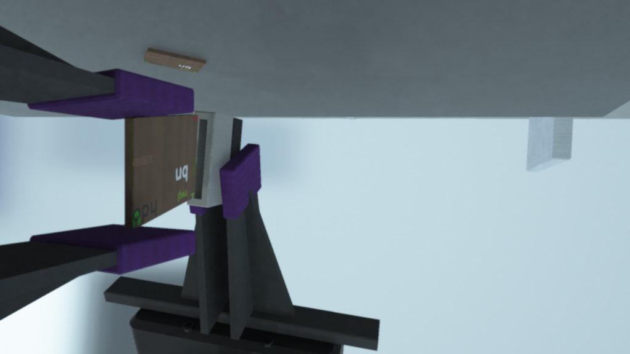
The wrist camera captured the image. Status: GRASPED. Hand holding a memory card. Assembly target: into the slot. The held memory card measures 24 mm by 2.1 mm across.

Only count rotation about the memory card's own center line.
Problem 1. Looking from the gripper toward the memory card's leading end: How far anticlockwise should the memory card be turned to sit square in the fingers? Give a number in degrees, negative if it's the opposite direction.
6.8
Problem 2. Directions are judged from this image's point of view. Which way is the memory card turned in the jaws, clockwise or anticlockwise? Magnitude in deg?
6.8 degrees clockwise
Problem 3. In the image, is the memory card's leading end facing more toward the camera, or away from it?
away
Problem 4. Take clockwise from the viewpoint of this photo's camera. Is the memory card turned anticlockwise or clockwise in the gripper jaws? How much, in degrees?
6.8 degrees clockwise
